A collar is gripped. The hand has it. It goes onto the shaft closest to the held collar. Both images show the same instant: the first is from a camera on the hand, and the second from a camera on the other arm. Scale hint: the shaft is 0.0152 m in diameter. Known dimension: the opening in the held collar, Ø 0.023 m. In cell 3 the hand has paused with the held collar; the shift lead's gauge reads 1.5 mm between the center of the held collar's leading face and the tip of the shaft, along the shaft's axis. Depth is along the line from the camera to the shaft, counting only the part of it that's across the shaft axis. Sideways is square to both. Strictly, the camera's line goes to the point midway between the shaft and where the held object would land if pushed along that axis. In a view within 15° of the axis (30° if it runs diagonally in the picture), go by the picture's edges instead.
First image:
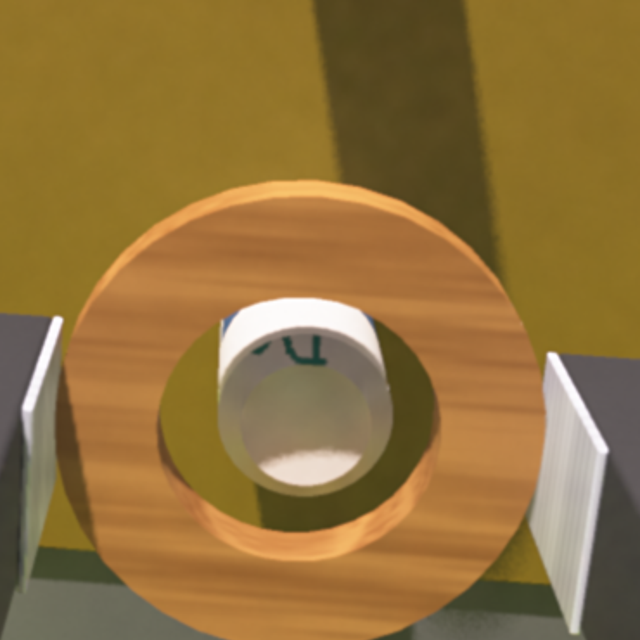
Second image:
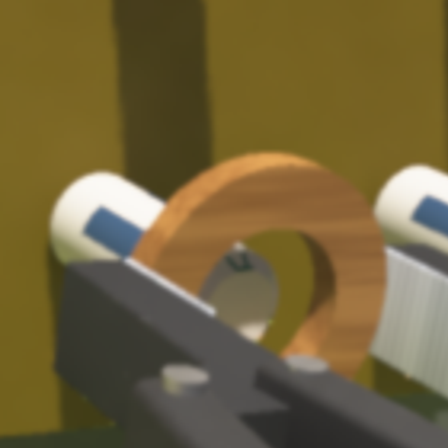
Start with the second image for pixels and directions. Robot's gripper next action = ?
It's lined up and straight, so slide it straight on.

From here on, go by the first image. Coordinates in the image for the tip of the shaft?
x=305, y=425

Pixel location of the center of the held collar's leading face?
x=296, y=409

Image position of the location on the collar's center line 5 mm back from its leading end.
x=298, y=432

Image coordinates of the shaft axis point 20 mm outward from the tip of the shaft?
x=316, y=532

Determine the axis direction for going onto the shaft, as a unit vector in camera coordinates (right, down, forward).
[0.04, -0.29, 0.96]

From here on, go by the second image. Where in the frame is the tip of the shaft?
x=239, y=310

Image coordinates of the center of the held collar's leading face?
x=242, y=300

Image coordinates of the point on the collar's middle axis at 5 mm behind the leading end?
x=264, y=313

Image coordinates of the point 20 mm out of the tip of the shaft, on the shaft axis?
x=330, y=365

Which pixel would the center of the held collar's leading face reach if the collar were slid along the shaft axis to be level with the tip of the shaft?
x=235, y=296

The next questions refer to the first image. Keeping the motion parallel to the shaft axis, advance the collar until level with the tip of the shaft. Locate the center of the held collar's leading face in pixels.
x=295, y=402

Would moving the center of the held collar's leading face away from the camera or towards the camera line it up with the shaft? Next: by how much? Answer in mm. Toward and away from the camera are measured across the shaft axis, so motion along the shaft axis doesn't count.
2 mm away
